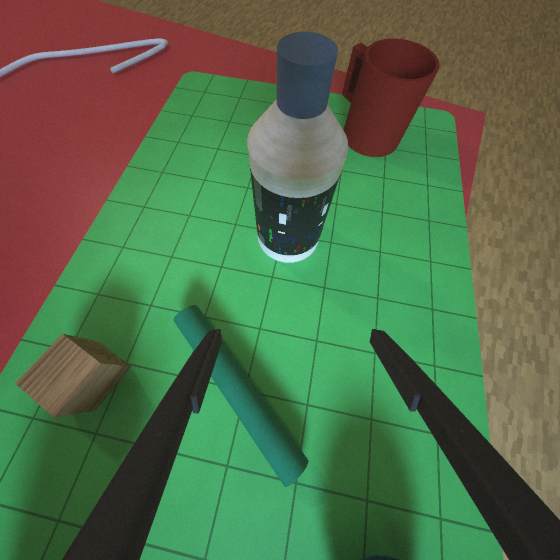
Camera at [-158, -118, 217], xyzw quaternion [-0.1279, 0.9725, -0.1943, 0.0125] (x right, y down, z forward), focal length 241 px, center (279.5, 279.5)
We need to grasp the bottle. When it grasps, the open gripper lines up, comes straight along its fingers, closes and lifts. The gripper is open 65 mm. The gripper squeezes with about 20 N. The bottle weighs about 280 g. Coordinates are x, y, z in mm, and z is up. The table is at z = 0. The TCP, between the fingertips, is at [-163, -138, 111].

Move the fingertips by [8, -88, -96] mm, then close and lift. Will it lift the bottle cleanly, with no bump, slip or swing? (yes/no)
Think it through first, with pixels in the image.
Open fingertips: [265, 258] and [334, 259]
Their height above the table: 15 mm
Way in: clear.
Between the pads: nothing. They close 2 mm short of it.
Answer: no
